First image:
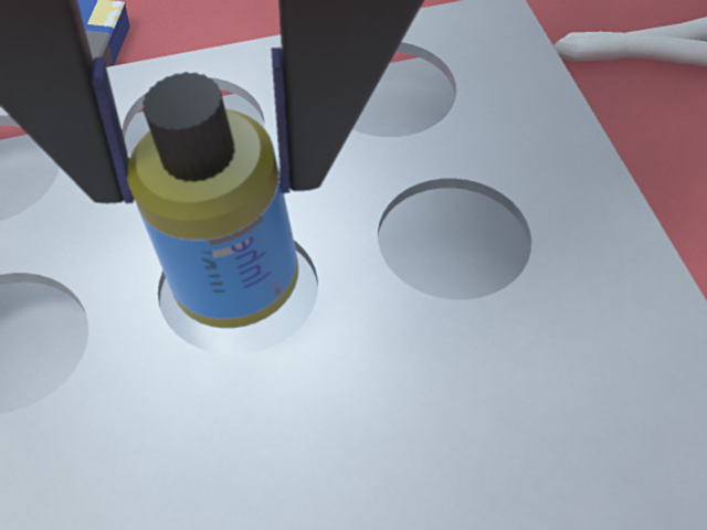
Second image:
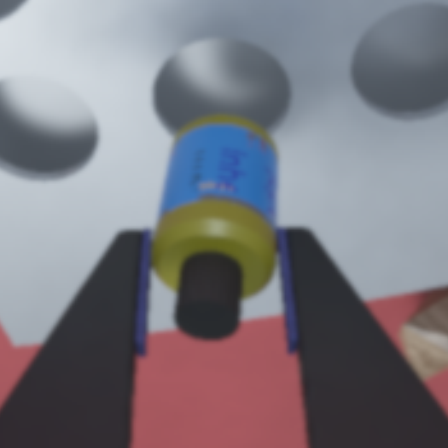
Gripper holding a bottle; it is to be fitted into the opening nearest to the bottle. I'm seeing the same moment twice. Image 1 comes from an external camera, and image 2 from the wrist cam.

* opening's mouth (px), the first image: (238, 286)
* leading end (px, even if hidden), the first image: (236, 279)
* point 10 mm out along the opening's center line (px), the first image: (233, 256)
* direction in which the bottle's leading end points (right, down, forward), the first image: [0.08, 0.58, 0.81]
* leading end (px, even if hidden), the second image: (225, 152)
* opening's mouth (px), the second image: (221, 98)
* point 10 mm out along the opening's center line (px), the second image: (222, 124)
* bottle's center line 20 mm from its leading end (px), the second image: (218, 214)
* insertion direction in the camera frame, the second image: [-0.05, -0.57, 0.82]
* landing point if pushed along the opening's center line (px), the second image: (223, 122)
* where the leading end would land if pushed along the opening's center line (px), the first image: (241, 314)

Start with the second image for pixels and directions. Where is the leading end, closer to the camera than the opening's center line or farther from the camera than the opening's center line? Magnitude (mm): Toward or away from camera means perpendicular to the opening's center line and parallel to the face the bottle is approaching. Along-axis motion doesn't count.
6.8 mm farther

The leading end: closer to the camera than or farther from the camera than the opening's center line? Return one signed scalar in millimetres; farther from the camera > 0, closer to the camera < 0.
6.8

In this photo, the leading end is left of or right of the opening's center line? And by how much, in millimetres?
0.4 mm right

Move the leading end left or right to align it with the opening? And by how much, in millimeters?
0.4 mm left

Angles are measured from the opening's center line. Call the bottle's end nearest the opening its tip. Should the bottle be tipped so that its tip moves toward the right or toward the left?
Its tip should move toward the left.

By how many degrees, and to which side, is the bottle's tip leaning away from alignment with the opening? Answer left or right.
5 degrees, right
